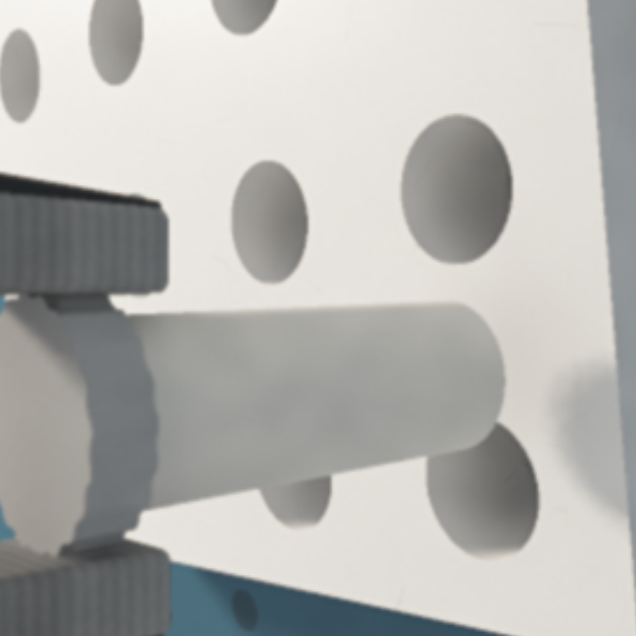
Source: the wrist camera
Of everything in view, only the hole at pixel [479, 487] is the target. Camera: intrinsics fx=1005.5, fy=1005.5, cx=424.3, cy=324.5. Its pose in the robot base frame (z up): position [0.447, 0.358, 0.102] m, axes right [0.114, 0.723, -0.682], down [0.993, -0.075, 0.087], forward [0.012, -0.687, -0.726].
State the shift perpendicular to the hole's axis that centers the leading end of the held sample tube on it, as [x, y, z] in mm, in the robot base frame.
[17.7, -7.0, 0.0]

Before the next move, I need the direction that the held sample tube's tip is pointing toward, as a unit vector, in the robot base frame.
[0.04, 0.04, -1.00]

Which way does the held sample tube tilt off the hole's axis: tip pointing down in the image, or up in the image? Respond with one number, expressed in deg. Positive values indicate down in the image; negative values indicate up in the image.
+2.9

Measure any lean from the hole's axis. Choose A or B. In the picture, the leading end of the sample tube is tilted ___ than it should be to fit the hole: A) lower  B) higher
A

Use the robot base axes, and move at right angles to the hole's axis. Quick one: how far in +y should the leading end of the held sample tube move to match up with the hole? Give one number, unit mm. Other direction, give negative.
-7

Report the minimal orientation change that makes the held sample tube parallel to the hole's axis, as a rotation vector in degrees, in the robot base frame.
[-3, 2, 0]

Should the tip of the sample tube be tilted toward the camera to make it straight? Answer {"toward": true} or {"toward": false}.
{"toward": false}

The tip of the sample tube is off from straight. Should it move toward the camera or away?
away

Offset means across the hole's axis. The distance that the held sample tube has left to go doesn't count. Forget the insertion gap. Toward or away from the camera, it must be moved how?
Away from the camera

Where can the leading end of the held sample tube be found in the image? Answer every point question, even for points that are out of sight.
(454, 374)

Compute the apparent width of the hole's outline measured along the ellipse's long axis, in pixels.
150 px

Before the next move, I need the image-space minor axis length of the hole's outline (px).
109 px

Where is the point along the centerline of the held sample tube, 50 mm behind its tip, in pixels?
(107, 415)

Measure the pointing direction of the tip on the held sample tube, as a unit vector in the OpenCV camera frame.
[0.72, -0.05, 0.69]

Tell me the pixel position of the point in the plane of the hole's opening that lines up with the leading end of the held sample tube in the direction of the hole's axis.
(502, 365)

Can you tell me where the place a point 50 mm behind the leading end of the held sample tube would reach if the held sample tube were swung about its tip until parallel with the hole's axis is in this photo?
(120, 436)

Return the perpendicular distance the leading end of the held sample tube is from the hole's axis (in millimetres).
19 mm
